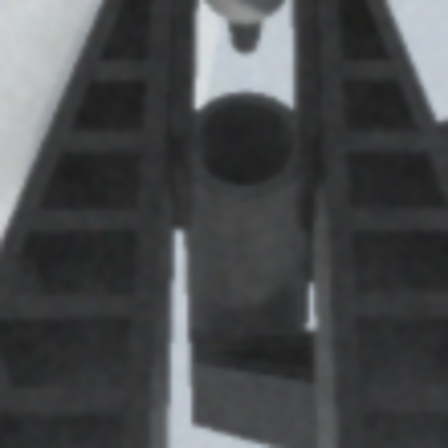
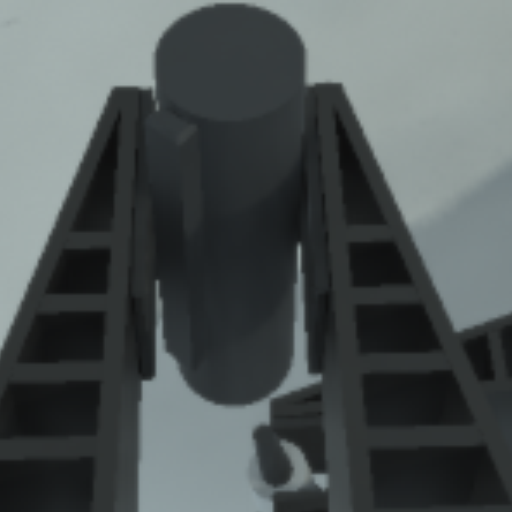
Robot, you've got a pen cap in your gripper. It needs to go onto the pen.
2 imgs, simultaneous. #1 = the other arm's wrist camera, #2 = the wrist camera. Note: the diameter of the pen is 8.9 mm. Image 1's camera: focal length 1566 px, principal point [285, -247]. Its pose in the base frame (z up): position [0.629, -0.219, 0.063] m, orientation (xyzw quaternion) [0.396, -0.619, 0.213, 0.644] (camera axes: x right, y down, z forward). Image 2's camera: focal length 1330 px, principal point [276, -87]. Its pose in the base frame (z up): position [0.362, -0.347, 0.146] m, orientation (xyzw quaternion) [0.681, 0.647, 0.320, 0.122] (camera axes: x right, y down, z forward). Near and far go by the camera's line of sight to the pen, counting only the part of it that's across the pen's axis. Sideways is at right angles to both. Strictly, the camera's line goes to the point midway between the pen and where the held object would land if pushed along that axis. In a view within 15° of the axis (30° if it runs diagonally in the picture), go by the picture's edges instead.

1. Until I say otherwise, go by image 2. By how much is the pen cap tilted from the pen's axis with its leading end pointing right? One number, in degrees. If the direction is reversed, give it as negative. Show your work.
Leading end at [234, 351]
50 mm back along its center line: [230, 75]
If it were straight, that would be at [131, 83]
The difference has a component of 94.4 px right
At about 11.21 px/mm, that's 94.4 / 11.21 = 8.4 mm
Its back end leans asin(8.4 / 50) = 10° that way, so its leading end points left
Answer: -10
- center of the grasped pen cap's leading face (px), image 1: [245, 142]
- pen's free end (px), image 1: [245, 41]
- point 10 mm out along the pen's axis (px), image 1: [244, 88]
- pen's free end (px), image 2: [262, 434]
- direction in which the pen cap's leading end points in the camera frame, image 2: [-0.01, 0.72, 0.69]
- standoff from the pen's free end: 21.7 mm
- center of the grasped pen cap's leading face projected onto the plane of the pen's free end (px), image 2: [266, 434]
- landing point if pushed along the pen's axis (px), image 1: [245, 45]
